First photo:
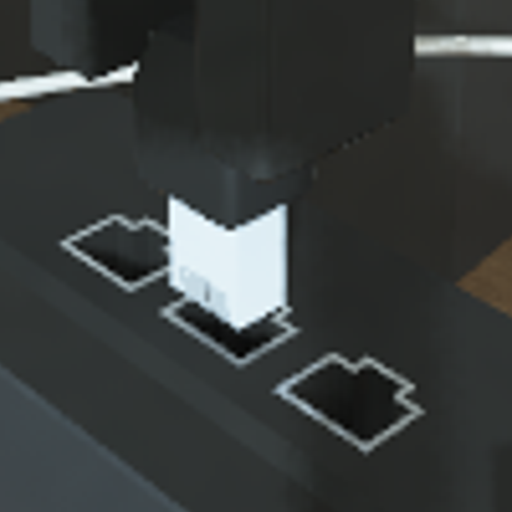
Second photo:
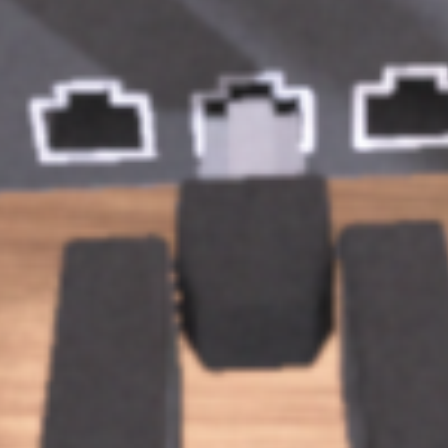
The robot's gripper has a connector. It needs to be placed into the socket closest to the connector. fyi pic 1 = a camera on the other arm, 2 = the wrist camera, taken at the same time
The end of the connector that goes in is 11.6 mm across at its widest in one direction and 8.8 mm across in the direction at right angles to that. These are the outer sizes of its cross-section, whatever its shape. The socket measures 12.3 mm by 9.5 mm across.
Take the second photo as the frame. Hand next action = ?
It's lined up and straight, so guide it straight in.
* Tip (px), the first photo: (227, 296)
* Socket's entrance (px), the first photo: (228, 321)
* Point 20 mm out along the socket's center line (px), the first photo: (226, 171)
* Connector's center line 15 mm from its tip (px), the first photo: (225, 183)
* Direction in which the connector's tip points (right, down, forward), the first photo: [-0.04, 0.91, 0.41]
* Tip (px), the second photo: (252, 138)
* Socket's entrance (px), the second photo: (252, 121)
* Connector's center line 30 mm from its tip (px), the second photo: (256, 312)
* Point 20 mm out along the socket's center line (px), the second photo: (255, 227)
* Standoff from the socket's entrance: 3 mm
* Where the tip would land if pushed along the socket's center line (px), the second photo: (251, 121)
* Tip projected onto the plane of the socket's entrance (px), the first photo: (228, 321)
